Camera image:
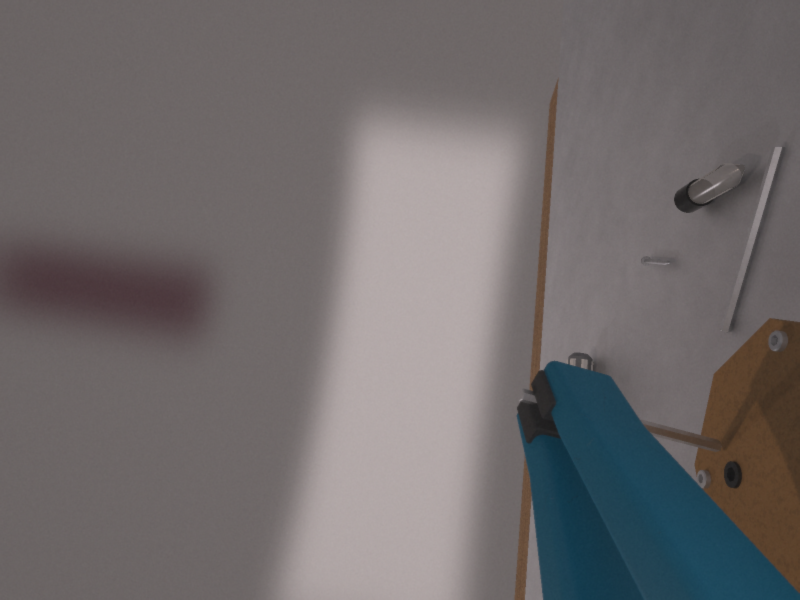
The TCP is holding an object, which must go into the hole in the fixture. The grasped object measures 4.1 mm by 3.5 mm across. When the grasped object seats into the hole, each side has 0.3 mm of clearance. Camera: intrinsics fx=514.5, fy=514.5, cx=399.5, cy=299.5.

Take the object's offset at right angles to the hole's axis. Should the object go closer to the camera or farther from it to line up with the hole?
Closer
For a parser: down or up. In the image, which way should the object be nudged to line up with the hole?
down
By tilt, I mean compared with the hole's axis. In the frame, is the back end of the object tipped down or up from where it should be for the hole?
up
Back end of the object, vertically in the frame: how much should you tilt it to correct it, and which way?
4.5°, down
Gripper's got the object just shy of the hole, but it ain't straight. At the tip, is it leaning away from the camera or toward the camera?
Away
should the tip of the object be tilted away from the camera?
no
